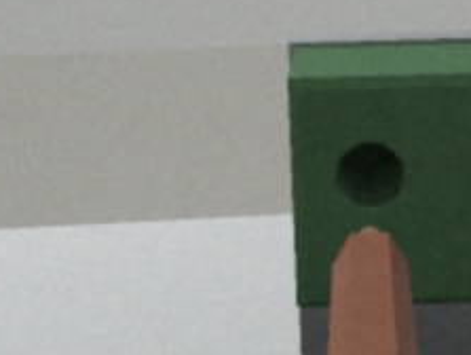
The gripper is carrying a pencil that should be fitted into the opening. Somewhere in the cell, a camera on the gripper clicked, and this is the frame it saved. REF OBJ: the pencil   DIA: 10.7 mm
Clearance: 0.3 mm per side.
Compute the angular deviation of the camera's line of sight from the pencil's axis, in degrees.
18
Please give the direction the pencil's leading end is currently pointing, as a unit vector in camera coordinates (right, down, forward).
[-0.01, -0.20, 0.98]
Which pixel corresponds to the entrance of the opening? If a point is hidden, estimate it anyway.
x=370, y=176
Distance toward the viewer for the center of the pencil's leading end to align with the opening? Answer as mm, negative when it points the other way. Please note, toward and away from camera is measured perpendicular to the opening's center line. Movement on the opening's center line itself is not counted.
3
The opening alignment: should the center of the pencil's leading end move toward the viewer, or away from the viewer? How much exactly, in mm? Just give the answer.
3 mm toward
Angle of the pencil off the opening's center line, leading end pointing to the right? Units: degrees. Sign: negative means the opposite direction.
0
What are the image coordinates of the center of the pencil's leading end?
x=369, y=228
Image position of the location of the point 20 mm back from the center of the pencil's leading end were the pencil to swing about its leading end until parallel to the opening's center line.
x=370, y=272
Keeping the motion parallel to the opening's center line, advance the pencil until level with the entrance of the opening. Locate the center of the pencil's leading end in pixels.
x=368, y=193
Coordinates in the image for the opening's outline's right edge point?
x=404, y=175
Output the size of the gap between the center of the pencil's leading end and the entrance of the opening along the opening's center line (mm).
20
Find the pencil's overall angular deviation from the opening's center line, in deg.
0
